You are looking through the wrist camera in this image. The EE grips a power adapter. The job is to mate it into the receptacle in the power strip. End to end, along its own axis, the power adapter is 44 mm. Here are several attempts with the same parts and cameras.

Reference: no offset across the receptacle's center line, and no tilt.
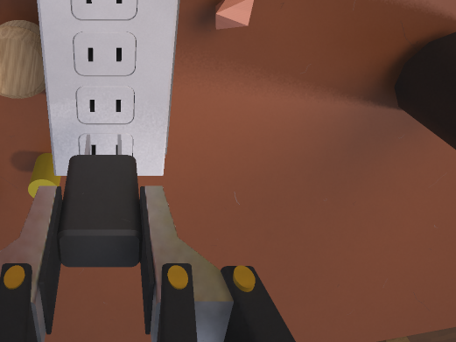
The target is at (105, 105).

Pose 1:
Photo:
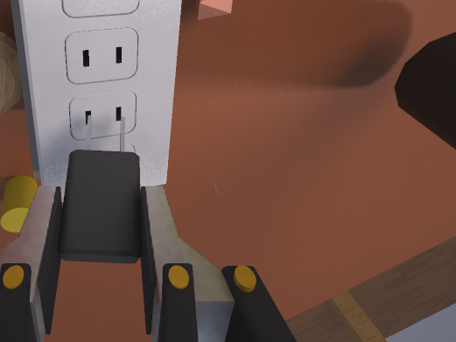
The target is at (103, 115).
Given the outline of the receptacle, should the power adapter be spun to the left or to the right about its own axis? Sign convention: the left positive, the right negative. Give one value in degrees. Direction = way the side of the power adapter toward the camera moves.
0.1

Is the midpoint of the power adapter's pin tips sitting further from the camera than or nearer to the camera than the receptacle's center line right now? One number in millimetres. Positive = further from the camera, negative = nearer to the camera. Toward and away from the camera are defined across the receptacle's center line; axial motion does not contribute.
-3.4

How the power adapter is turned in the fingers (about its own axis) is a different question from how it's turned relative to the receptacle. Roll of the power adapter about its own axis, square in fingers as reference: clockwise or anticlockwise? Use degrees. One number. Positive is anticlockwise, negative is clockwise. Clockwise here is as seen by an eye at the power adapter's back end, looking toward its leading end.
-2.0

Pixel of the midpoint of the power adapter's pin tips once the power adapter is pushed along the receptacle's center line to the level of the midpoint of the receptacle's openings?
(103, 109)

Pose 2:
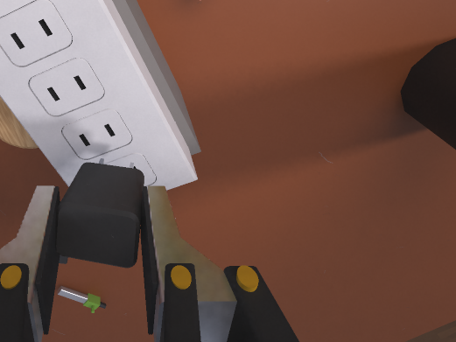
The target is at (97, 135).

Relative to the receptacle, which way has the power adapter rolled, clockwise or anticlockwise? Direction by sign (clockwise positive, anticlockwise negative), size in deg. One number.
28.6

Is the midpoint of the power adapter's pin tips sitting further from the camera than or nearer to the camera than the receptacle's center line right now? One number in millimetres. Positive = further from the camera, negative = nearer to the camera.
6.1

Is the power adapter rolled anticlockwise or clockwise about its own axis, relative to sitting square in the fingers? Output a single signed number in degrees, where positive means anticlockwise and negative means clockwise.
-4.1

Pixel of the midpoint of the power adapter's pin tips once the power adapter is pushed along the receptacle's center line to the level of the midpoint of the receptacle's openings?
(116, 146)
